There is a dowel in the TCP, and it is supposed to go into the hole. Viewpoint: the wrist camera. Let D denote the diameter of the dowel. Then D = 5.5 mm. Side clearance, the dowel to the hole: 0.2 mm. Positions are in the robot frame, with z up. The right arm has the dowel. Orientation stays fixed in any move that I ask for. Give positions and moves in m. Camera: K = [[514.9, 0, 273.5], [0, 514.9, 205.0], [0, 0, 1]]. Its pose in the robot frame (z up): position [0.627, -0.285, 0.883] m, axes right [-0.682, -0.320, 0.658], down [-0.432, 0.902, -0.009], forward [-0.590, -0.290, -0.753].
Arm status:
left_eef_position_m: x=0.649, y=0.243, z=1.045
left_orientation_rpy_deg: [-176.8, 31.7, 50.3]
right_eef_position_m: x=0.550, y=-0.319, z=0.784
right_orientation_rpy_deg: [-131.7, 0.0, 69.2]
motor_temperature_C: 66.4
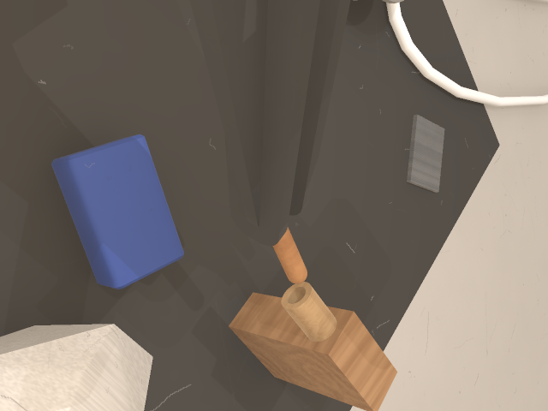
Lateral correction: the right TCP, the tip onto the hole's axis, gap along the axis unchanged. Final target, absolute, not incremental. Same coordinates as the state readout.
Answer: x=0.551, y=-0.316, z=0.783
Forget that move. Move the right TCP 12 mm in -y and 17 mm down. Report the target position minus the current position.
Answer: x=0.000, y=-0.012, z=-0.017
